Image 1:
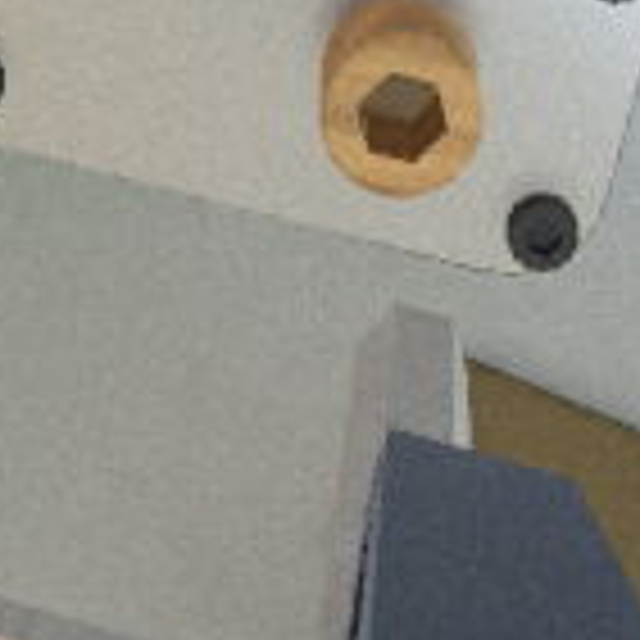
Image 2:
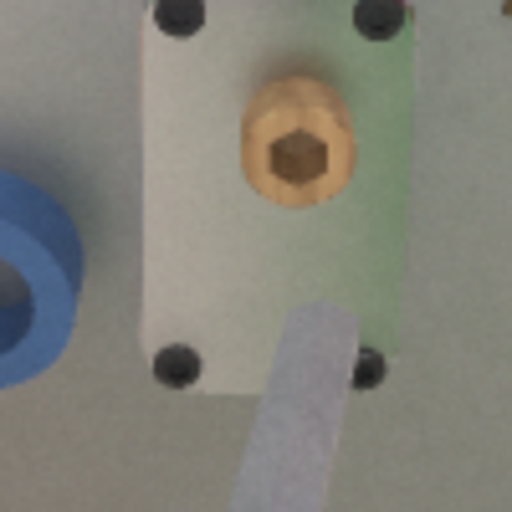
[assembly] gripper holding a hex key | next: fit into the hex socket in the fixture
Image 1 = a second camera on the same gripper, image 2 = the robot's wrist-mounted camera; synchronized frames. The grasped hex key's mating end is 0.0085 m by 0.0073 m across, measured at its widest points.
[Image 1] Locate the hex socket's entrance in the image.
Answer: x=402, y=117

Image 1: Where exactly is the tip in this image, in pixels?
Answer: x=411, y=360

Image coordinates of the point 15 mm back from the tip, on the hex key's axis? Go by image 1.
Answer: x=408, y=419

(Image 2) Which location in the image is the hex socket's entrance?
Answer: x=298, y=158

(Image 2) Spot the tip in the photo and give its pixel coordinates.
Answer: x=323, y=327

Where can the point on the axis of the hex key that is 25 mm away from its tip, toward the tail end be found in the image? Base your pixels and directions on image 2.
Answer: x=283, y=482

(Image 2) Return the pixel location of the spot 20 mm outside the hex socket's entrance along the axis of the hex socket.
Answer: x=303, y=226

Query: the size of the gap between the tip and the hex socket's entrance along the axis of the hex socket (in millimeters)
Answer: 43.6 mm

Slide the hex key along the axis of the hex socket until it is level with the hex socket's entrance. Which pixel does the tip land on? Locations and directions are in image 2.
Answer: x=307, y=158

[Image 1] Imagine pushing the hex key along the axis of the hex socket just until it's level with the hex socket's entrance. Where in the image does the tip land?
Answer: x=397, y=129

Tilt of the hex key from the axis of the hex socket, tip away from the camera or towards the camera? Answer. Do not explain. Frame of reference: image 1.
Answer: away

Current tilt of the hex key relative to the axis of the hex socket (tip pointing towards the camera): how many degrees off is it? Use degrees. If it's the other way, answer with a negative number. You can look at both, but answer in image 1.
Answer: -12

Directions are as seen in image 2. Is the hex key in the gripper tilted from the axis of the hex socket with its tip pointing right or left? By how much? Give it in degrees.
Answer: right, 11°

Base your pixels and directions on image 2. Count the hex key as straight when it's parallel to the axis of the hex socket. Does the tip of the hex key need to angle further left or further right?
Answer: Further left

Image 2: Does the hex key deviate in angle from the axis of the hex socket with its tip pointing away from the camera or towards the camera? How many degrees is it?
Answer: towards, 4°

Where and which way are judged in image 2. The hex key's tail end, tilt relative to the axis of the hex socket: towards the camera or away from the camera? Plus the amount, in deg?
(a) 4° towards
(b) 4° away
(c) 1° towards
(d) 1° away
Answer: b

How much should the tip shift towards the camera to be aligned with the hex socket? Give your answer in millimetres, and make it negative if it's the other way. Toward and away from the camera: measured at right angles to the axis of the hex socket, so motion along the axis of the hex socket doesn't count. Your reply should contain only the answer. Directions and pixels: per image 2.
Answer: +0.2
